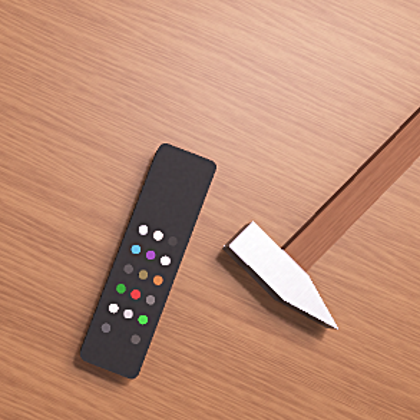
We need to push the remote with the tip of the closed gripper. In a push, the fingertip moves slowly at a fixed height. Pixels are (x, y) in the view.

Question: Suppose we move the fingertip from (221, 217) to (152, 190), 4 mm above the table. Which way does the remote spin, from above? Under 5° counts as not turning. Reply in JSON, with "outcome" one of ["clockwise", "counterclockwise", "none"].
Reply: {"outcome": "counterclockwise"}
